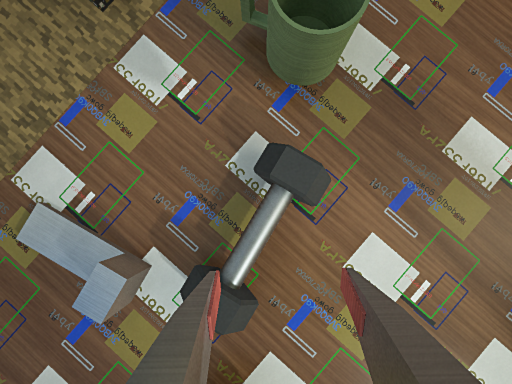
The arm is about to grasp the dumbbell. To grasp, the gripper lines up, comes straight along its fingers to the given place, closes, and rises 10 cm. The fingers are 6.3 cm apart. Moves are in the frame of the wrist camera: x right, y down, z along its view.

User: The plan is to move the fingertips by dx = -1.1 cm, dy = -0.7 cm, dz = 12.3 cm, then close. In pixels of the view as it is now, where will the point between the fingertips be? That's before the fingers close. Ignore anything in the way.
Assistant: [257, 232]

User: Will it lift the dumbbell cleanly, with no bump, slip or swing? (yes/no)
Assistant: no

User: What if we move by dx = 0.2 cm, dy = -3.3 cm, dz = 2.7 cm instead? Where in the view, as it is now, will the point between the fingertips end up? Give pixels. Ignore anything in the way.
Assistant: [279, 211]

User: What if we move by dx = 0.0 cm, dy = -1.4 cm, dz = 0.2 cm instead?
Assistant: [280, 251]

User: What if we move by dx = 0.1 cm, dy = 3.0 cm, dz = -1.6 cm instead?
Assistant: [285, 354]

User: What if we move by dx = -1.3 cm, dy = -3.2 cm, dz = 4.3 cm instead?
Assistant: [255, 211]
